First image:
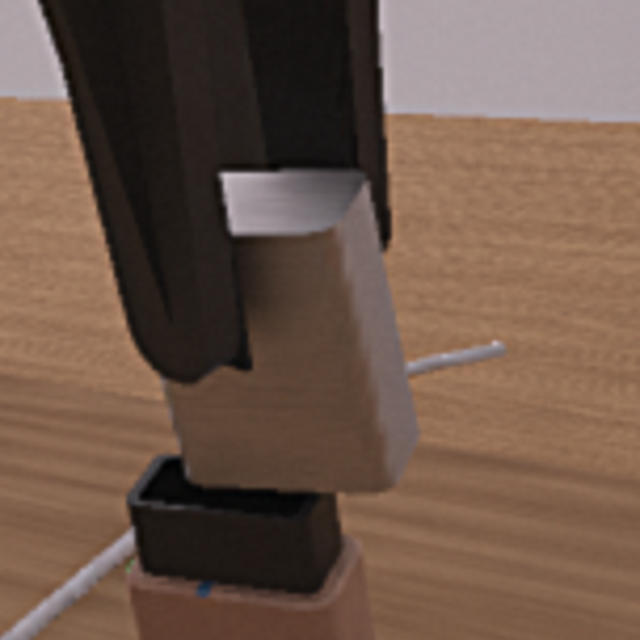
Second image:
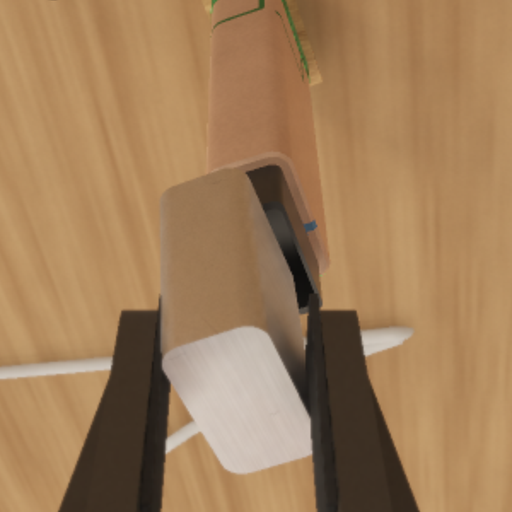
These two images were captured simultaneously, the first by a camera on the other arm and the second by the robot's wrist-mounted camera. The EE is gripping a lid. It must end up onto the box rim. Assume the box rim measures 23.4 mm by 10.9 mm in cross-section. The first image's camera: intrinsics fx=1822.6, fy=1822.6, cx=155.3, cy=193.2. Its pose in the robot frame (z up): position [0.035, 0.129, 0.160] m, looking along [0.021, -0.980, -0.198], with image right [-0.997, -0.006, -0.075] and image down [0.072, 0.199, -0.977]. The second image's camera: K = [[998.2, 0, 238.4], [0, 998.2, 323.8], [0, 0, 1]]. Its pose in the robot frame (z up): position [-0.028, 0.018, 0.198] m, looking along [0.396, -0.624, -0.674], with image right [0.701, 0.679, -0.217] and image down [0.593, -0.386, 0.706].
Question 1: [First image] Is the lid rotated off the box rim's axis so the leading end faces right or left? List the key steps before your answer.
Leading end at (302, 455)
30 mm back along its center line: (248, 234)
If it were straight, that would be at (263, 227)
The difference has a component of 16.4 px left
At about 9.04 px/mm, that's 16.4 / 9.04 = 1.8 mm
Its tail end leans asin(1.8 / 30) = 3° that way, so its leading end points right
Answer: right

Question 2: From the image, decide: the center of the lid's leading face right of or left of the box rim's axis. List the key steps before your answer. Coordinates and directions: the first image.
Leading end at (302, 455), box rim at (228, 486)
Gap along the axis ≈ 2.4 mm
Pushed straight on, it lands at (305, 472)
Its miss has a component of 78.6 px right
Scale that way ≈ 8.47 px/mm
Offset = 78.6 / 8.47 = 9.3 mm
Answer: right

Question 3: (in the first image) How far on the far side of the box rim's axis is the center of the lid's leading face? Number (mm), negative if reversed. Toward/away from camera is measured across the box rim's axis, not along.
0.1

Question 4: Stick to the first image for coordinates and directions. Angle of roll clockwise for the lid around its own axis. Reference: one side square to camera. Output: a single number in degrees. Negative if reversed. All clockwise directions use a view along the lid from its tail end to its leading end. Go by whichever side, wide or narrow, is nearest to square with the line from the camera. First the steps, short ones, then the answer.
Across its leading end, its midline runs from (200, 450) to (410, 460)
Square to the camera, that would run from (193, 481) to (412, 429)
So it's rolled about 27° clockwise
Answer: 27

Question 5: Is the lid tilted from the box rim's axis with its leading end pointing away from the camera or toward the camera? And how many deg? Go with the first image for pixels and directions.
2° away

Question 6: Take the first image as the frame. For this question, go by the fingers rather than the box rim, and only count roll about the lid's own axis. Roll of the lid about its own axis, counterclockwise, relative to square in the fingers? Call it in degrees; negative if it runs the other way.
20
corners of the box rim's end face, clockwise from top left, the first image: (158, 452), (336, 469), (304, 522), (120, 502)
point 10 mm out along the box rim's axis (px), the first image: (214, 414)
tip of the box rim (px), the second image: (271, 265)
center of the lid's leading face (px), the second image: (229, 242)
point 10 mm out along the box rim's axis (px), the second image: (273, 305)
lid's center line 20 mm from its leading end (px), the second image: (237, 331)
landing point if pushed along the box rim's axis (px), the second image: (229, 233)
